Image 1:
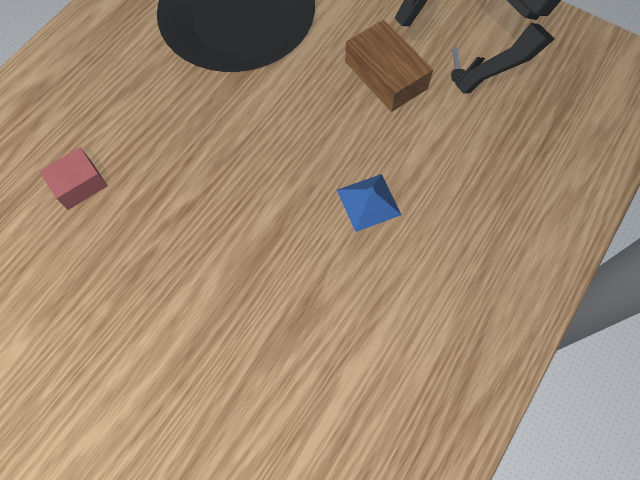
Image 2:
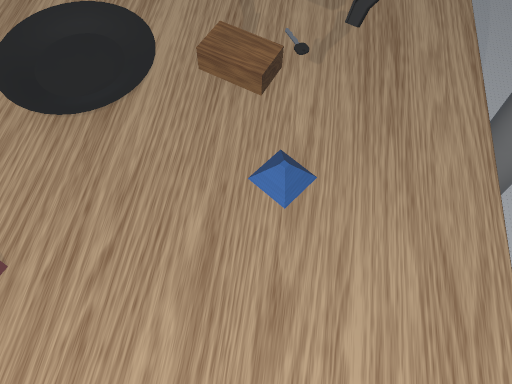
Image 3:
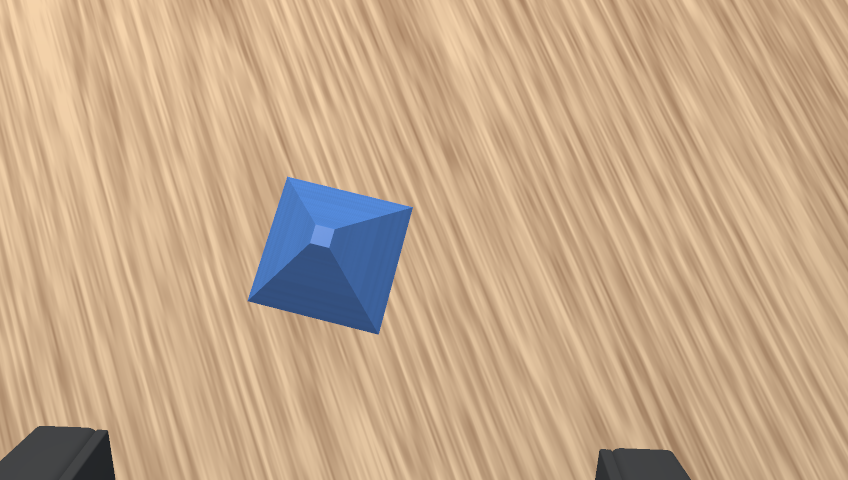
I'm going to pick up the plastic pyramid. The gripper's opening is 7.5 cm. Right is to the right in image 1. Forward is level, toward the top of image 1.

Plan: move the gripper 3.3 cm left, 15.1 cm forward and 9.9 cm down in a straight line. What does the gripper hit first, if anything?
Nothing
